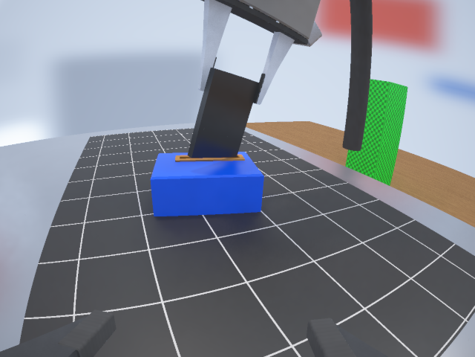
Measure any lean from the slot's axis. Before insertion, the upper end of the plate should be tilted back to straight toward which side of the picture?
Left
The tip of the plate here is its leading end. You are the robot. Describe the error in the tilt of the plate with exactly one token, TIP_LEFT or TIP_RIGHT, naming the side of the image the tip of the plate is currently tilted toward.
TIP_LEFT
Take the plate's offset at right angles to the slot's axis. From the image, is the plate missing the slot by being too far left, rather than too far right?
No
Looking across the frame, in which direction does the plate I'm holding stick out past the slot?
To the right.
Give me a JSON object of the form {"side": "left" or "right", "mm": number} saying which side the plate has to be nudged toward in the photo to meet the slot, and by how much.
{"side": "left", "mm": 4.2}
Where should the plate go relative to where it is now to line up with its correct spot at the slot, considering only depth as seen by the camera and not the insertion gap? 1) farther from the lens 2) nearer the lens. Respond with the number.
1
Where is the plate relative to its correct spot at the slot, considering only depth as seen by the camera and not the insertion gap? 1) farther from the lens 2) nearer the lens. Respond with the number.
2
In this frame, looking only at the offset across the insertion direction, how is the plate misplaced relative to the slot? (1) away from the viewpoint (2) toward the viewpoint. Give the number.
2
